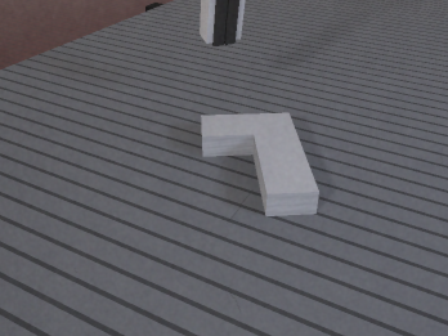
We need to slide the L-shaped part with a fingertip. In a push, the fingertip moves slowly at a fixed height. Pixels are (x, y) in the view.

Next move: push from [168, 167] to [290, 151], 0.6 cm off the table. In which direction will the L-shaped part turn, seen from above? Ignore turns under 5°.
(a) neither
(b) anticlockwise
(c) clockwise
b
